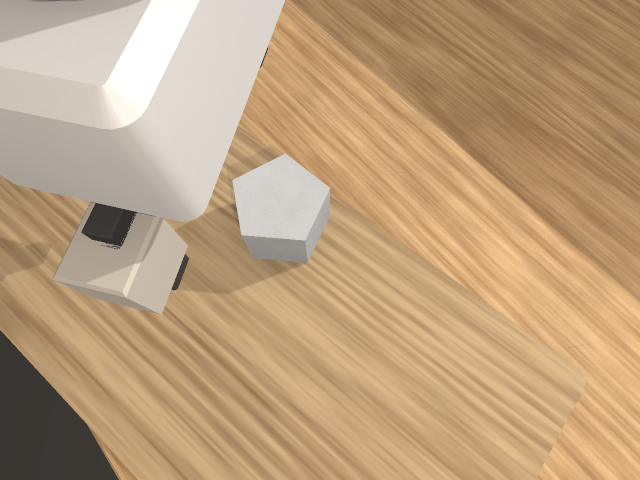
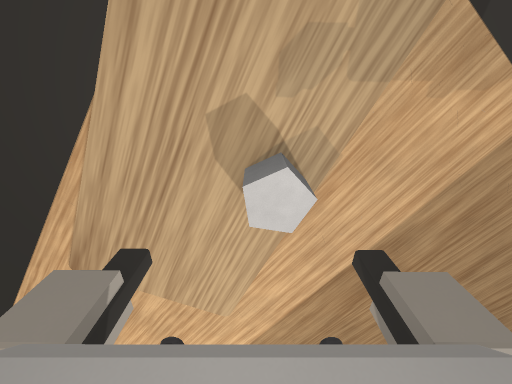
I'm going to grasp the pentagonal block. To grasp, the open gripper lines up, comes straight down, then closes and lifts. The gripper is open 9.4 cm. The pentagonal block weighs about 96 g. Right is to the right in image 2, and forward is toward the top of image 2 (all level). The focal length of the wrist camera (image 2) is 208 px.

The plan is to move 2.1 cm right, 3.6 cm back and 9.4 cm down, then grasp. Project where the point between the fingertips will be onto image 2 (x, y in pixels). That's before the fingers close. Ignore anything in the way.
(275, 215)

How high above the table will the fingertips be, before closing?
2.4 cm

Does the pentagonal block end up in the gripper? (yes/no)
yes

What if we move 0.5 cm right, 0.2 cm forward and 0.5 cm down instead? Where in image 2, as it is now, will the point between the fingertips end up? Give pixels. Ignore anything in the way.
(264, 246)

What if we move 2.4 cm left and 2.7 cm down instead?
(212, 223)
